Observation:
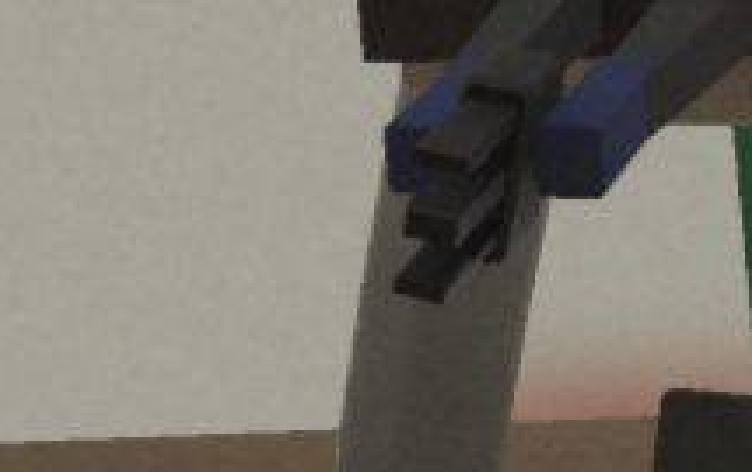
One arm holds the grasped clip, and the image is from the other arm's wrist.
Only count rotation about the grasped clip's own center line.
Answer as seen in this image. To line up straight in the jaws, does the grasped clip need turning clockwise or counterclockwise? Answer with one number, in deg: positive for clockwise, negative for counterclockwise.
-14
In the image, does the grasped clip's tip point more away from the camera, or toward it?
Toward
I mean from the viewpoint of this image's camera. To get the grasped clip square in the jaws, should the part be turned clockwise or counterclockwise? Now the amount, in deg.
14° counterclockwise
